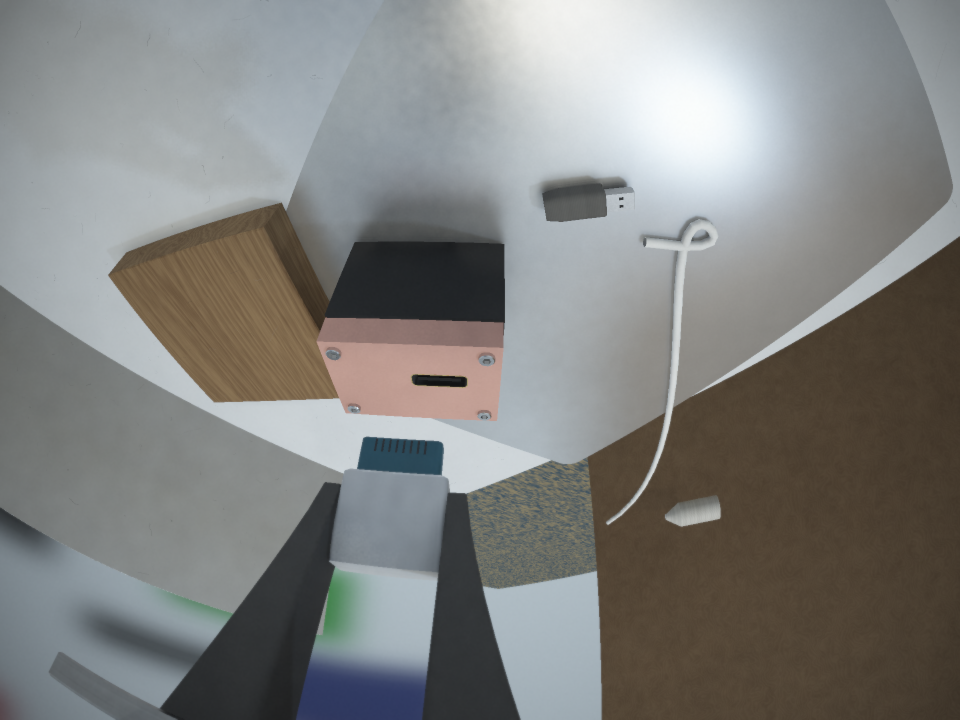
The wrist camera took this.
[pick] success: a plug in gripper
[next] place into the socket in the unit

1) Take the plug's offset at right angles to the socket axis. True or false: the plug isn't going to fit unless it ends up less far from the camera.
False

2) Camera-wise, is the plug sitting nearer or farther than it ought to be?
nearer

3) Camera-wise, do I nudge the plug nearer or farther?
farther

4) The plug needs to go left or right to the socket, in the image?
Right

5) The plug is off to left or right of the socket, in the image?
Left

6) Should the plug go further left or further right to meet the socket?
right
